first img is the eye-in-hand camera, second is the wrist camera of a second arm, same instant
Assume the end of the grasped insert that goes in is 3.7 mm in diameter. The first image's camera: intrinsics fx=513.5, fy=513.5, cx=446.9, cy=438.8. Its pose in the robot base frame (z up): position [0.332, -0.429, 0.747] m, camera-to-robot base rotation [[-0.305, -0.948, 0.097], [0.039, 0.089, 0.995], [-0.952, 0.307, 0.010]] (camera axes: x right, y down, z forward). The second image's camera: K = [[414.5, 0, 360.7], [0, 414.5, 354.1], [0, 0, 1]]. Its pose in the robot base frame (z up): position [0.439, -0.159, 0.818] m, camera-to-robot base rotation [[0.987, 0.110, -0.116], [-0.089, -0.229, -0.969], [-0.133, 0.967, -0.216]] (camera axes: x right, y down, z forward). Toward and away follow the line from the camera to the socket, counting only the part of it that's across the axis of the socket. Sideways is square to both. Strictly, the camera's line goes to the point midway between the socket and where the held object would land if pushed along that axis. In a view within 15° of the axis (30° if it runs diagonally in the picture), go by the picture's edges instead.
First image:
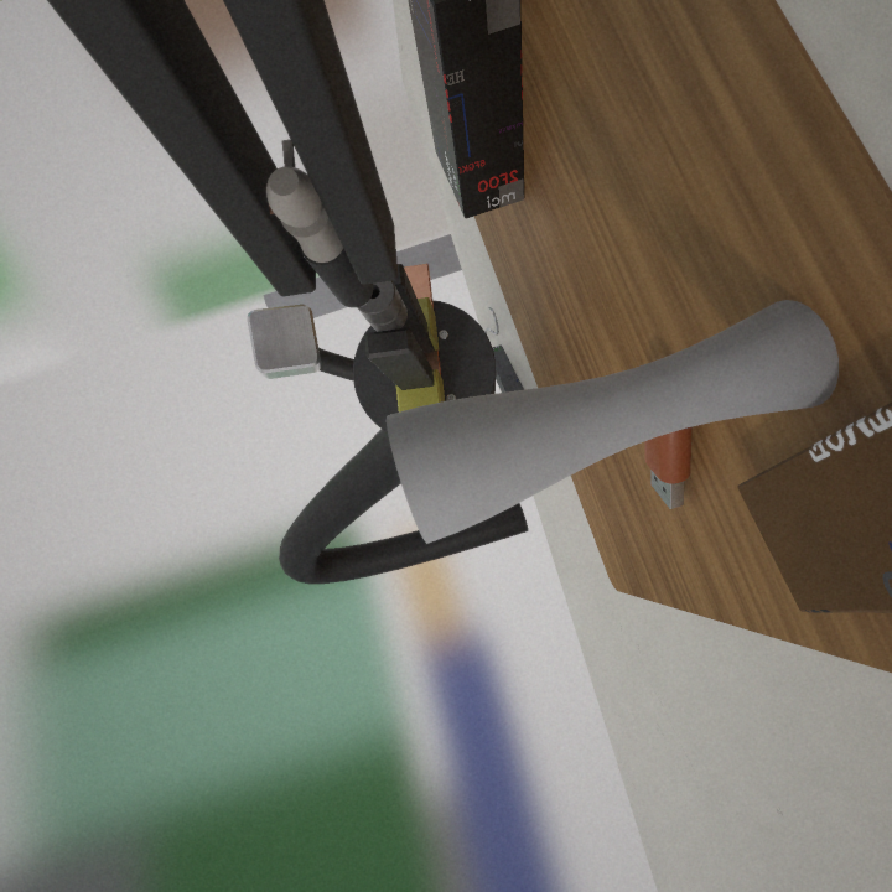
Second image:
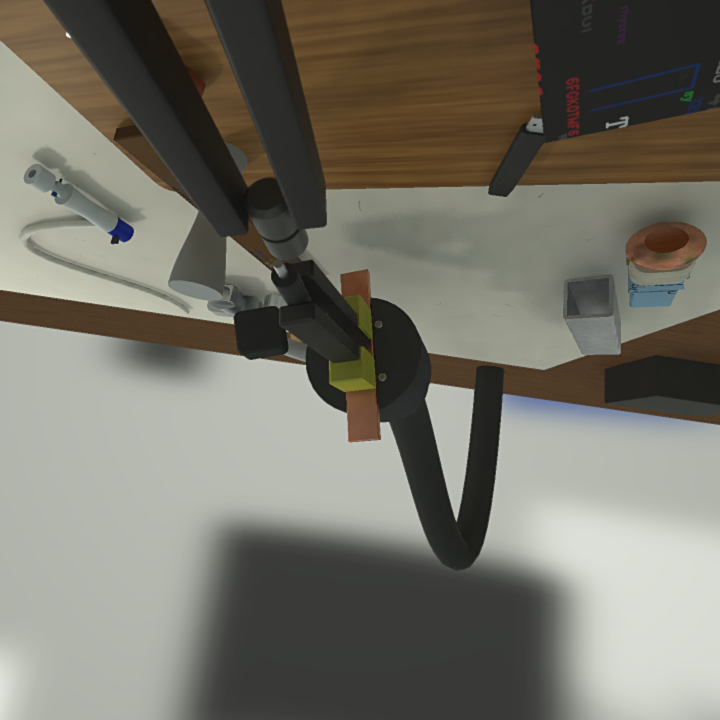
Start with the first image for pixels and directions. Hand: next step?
Tilt the grasped insert's tail end 2° to the left, pivoting on its tip. Shift the grasped insert 7 mm toward the top of the picture. Then slide it straight in.
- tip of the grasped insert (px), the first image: [361, 300]
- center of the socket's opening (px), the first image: [372, 291]
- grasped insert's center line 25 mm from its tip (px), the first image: [338, 264]
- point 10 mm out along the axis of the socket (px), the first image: [364, 279]
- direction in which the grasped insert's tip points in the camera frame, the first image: [0.05, 0.06, 1.00]
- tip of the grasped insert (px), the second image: [277, 263]
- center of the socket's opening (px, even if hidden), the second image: [288, 241]
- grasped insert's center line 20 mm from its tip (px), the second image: [290, 286]
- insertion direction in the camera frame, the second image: [-0.08, -0.28, -0.96]
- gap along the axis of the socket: 11 mm
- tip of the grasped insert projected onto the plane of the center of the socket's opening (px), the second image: [268, 247]
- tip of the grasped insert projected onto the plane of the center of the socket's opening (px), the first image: [370, 313]
